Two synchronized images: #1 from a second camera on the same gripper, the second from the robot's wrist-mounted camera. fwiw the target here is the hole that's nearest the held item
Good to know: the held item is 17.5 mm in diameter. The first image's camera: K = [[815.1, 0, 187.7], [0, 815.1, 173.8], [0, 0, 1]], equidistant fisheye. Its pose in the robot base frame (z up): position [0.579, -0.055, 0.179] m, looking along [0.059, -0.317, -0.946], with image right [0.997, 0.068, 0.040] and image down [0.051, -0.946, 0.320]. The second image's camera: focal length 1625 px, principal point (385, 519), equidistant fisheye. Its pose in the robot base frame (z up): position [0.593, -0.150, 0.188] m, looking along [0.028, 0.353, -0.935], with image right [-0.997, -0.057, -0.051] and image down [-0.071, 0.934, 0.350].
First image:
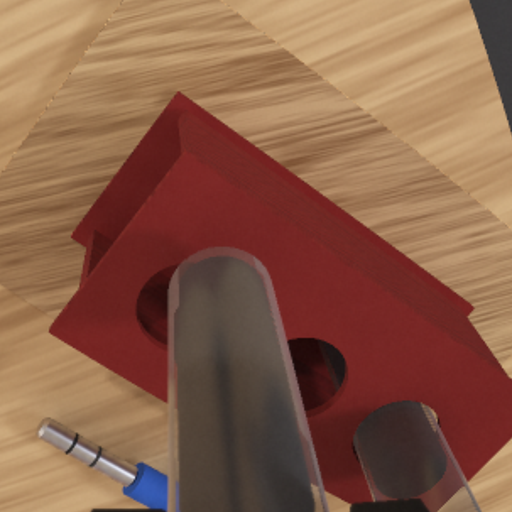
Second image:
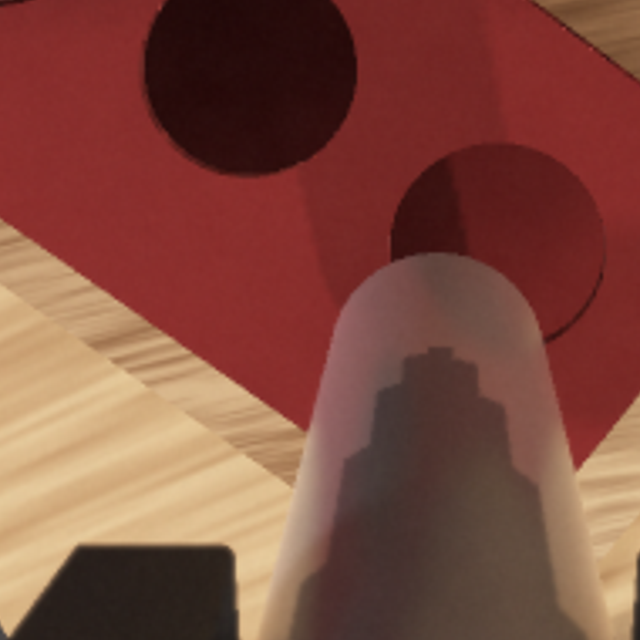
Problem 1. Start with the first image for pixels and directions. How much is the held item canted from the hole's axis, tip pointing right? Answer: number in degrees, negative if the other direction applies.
1
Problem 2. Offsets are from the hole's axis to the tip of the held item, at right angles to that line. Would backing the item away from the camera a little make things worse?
No
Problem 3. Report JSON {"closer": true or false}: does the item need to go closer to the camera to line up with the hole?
{"closer": false}
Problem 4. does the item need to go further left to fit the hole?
yes
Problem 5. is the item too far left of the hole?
no
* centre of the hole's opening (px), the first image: (188, 310)
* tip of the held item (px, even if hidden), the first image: (220, 291)
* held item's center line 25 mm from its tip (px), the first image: (230, 371)
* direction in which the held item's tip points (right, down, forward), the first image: [-0.02, -0.32, 0.95]
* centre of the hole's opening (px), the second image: (497, 250)
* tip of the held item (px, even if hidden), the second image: (437, 353)
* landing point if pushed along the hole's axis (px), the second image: (439, 332)
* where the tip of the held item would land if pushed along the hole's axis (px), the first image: (217, 272)
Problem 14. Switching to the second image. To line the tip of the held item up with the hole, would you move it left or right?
right
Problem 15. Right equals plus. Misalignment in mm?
-5.0 mm
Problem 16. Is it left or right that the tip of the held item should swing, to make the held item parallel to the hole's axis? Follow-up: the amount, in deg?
right, 1 deg
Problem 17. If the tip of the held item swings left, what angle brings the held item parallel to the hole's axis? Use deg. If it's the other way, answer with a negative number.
-1
